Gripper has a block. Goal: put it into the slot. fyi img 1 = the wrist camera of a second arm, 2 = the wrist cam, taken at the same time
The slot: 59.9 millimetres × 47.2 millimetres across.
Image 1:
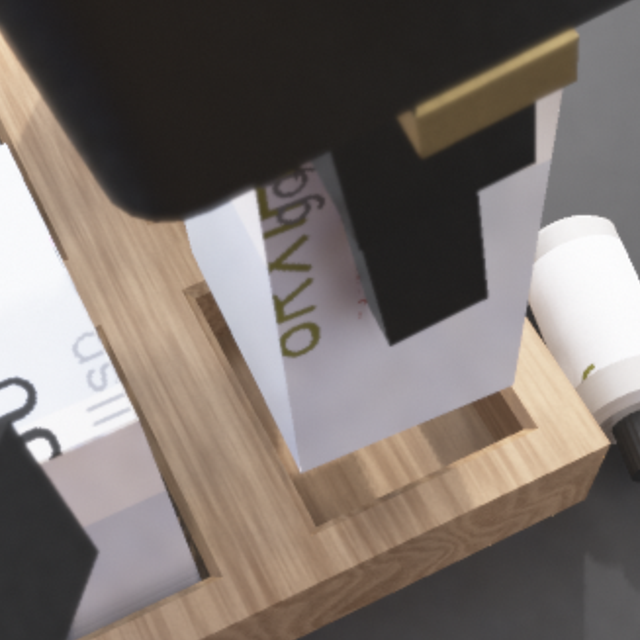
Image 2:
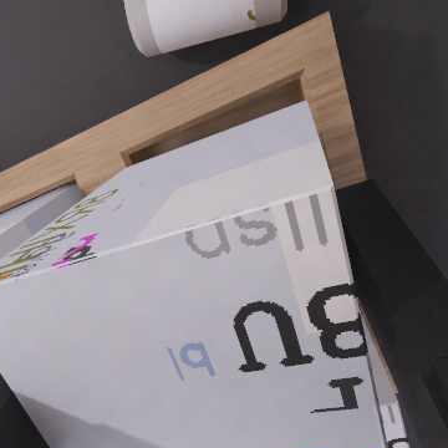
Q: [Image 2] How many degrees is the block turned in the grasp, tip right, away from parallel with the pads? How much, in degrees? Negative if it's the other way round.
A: +5

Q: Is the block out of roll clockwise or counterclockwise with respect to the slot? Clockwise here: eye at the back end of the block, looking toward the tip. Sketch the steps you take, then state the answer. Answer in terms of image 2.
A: Across its tip, its midline runs from (150, 229) to (323, 177)
Matched to the slot, that would run from (152, 233) to (322, 173)
So it's rolled about 2° clockwise
Final answer: Clockwise

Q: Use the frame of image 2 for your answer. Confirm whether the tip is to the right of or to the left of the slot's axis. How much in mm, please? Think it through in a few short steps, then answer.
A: Tip at (230, 205), slot at (231, 188)
Gap along the axis ≈ 16.4 mm
Pushed straight in, it lands at (232, 192)
Its miss has a component of 1.4 px right
Scale that way ≈ 2.92 px/mm
Offset = 1.4 / 2.92 = 0.5 mm
Final answer: 0.5 mm right

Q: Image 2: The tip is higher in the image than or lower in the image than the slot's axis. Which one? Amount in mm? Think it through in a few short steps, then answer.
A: Tip at (230, 205), slot at (231, 188)
Gap along the axis ≈ 16.4 mm
Pushed straight in, it lands at (232, 192)
Its miss has a component of 4.2 px toward the bottom of the picture
Scale that way ≈ 2.9 px/mm
Offset = 4.2 / 2.9 = 1.4 mm
Final answer: 1.4 mm lower

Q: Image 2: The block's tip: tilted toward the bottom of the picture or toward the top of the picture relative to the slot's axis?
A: Up

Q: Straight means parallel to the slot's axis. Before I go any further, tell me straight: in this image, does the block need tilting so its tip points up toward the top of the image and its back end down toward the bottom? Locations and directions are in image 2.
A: No
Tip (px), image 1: (346, 317)
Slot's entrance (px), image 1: (354, 357)
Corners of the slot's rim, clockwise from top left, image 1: (193, 293), (387, 209), (525, 425), (315, 523)
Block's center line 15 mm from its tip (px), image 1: (343, 269)
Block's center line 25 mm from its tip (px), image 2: (219, 235)
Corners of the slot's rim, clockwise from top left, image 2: (127, 155), (300, 77), (338, 221), (178, 272)
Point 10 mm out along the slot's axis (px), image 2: (230, 195)
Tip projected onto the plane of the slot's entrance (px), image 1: (347, 359)
